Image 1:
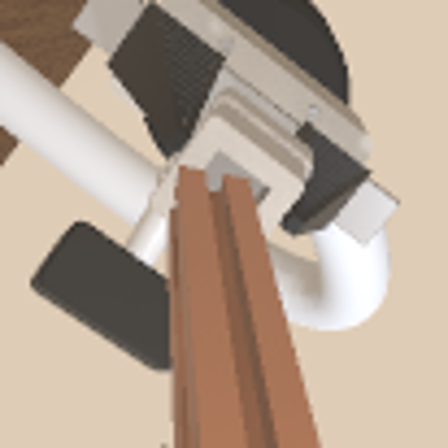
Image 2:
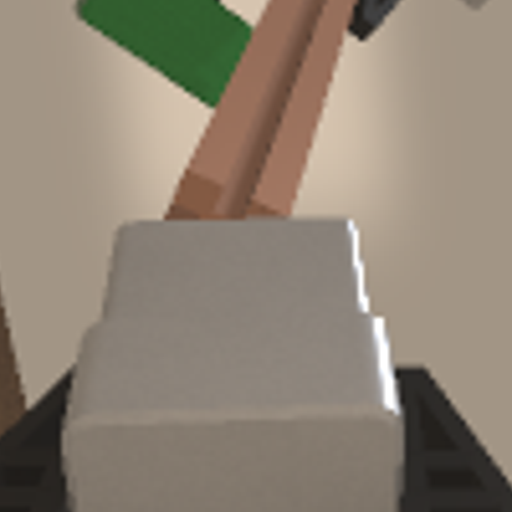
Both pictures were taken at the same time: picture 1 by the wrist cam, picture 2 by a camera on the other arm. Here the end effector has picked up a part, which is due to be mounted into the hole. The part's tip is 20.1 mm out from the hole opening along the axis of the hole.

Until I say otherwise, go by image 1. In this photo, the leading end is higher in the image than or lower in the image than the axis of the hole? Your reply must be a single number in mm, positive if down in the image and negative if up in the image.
-2.5
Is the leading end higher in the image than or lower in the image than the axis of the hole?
higher
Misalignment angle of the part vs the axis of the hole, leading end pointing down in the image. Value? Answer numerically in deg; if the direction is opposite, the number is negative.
-6
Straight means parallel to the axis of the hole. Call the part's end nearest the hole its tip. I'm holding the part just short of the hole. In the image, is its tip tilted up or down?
Up
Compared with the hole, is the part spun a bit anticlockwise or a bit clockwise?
anticlockwise
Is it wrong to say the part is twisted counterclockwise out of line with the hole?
No
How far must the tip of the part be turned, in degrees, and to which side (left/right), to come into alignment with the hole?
9 degrees, right
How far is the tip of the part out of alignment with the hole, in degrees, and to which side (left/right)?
9 degrees, left
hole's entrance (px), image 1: (226, 194)
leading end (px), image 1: (207, 204)
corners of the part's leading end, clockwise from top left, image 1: (179, 164), (248, 178), (234, 243), (166, 230)
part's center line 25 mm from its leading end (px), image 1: (213, 247)
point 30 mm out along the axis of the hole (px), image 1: (212, 228)
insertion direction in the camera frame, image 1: [-0.02, -0.36, 0.93]
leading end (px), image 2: (216, 236)
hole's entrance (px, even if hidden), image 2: (239, 316)
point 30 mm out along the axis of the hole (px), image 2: (240, 196)
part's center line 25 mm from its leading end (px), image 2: (249, 155)
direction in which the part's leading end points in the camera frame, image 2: [-0.10, 0.51, -0.86]
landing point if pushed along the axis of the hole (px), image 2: (213, 322)
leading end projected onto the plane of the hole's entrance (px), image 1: (216, 184)
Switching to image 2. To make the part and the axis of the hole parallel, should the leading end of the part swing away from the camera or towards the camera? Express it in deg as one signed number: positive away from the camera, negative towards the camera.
0
